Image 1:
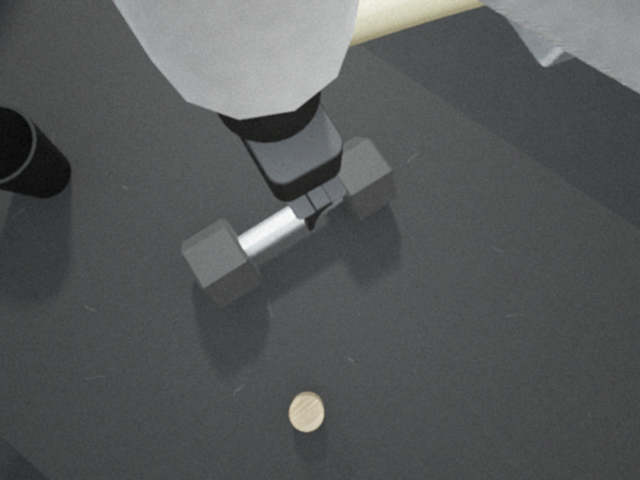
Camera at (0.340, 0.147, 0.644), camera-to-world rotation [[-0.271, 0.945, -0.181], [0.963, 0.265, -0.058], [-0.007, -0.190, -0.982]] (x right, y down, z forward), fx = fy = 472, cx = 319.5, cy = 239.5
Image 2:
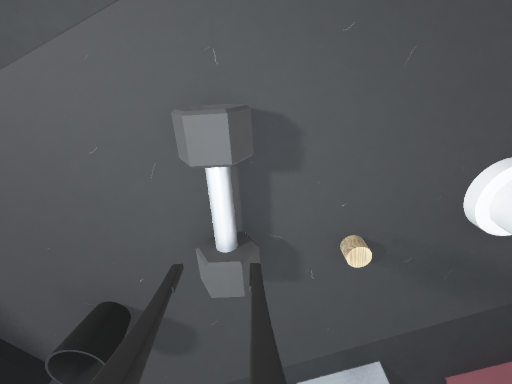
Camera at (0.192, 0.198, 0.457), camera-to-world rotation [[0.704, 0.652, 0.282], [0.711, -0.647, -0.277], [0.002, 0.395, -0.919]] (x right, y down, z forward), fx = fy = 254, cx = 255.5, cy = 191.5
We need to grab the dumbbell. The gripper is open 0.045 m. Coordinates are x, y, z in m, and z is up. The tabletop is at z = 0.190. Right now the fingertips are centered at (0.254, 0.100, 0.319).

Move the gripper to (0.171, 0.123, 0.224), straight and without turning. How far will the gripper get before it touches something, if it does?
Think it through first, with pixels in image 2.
Path of the gripper's tip: (216, 265) to (180, 128)
Height above the table: 0.129 m to 0.034 m
After 0.092 m, a finger hits the dumbbell at (216, 157).
Answer: About 0.092 m
